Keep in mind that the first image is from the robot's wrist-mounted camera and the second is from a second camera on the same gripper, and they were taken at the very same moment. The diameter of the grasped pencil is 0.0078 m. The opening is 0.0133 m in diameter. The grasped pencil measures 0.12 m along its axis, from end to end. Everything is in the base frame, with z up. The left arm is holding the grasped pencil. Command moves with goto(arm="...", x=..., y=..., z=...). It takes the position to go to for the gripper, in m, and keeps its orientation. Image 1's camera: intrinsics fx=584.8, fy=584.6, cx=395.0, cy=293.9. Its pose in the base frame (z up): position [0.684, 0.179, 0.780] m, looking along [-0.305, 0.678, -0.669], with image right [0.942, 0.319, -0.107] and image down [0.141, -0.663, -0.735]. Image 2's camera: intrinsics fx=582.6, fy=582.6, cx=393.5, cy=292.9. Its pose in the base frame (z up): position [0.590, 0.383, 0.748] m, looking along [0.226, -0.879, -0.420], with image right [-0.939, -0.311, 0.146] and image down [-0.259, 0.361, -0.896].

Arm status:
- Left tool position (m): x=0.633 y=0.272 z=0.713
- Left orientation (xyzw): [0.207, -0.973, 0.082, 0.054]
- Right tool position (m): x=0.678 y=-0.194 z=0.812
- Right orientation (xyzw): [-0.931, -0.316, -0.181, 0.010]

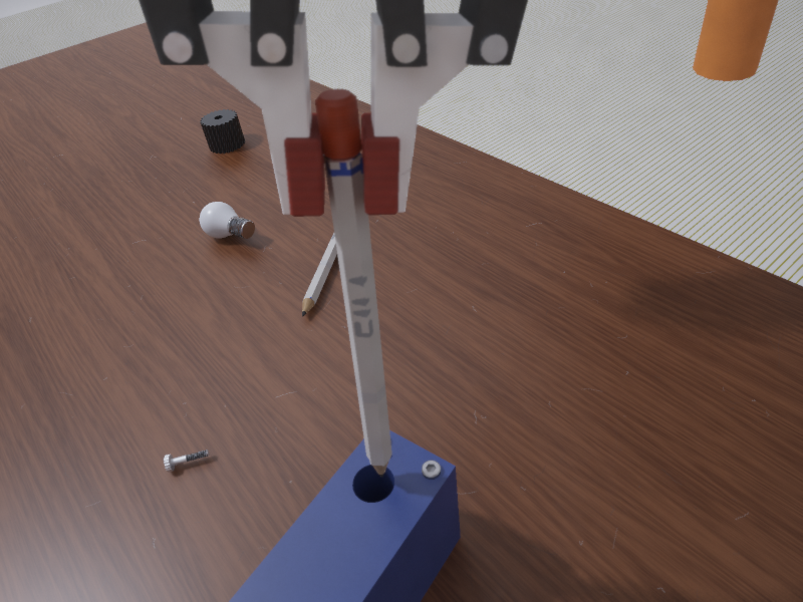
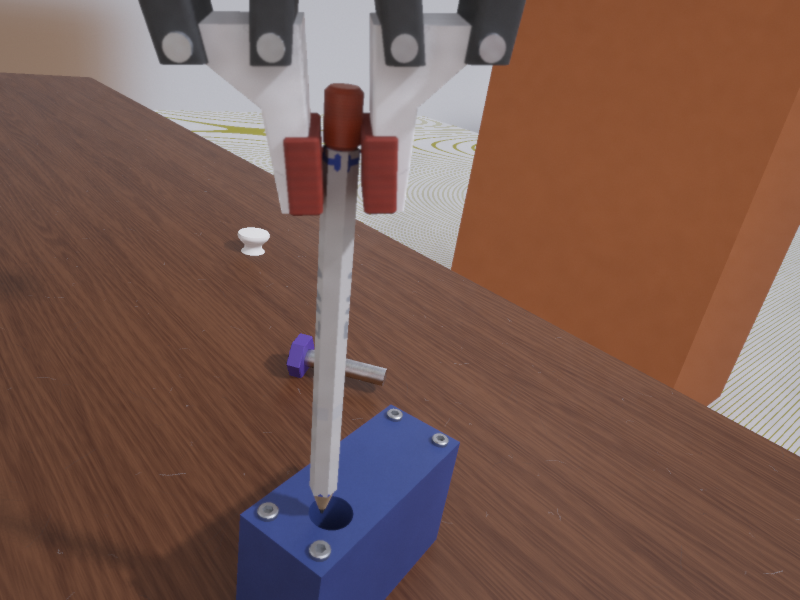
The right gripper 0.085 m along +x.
goto(arm="right", x=0.763, y=-0.194, z=0.812)

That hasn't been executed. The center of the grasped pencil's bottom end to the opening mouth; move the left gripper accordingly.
goto(arm="left", x=0.631, y=0.270, z=0.712)
